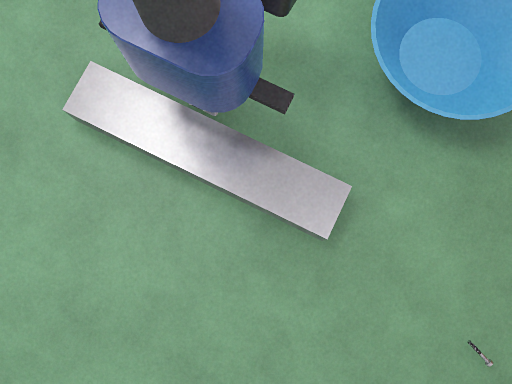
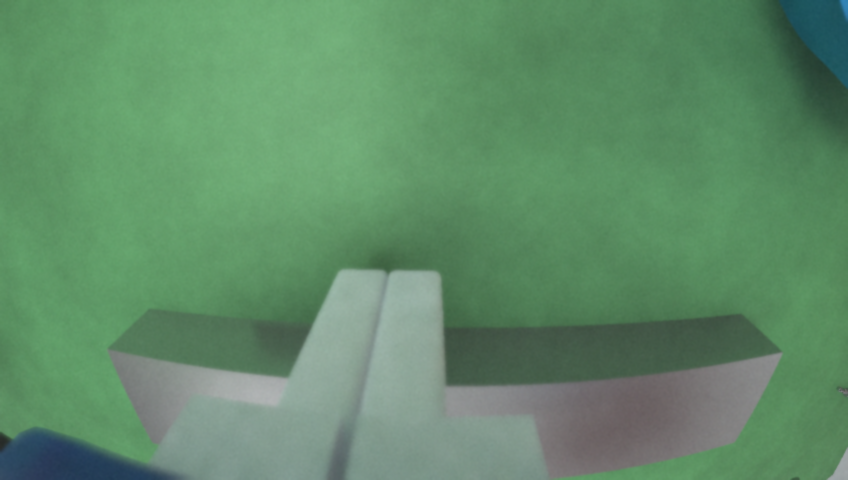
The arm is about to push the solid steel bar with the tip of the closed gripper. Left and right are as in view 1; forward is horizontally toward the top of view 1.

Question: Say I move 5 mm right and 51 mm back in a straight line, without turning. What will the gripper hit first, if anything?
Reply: The solid steel bar
